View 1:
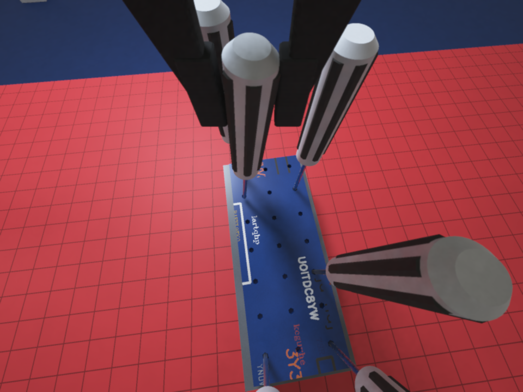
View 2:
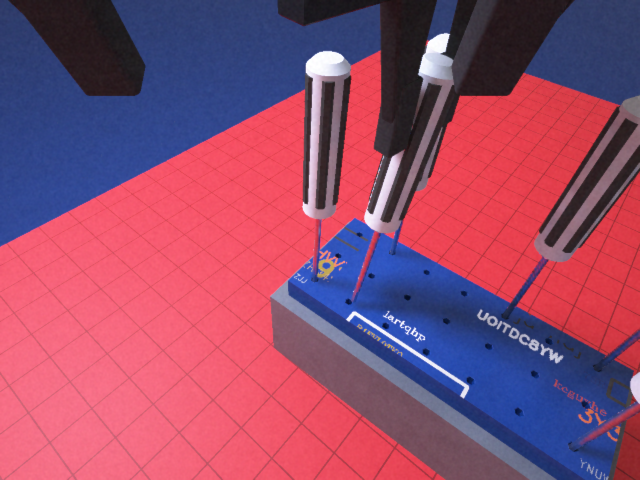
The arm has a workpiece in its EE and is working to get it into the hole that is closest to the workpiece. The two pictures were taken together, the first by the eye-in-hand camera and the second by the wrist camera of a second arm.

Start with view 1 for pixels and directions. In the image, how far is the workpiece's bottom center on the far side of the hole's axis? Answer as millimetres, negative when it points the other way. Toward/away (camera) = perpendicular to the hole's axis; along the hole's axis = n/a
-2.5
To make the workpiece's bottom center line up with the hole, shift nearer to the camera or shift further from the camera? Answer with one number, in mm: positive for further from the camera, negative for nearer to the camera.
2.5
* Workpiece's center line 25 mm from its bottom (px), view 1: x=244, y=187
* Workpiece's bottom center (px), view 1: x=244, y=197
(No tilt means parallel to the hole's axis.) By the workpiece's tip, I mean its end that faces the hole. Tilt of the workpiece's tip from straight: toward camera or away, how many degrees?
Away, 4.2°
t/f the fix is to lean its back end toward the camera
false
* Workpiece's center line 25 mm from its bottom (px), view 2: x=363, y=271
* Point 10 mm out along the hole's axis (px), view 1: x=243, y=192
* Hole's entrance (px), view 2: x=349, y=301
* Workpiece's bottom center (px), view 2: x=353, y=300
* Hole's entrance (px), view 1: x=244, y=196
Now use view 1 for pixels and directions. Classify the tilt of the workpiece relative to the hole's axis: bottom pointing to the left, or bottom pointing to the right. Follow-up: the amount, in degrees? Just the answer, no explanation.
4.7° left
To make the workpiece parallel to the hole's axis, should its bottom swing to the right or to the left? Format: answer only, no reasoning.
Right
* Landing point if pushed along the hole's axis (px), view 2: x=352, y=303
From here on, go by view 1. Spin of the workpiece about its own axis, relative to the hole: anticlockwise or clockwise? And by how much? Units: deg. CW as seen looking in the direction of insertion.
Can't tell exactly from this view: probably between 32.0° clockwise and 16.0° anticlockwise. A closer look or another angle would help.
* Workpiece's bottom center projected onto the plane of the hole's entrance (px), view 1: x=244, y=198
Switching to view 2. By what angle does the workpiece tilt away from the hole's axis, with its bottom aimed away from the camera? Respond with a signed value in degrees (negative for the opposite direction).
-2.9
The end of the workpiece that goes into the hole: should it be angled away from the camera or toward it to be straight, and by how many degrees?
Away from the camera, 2.9°
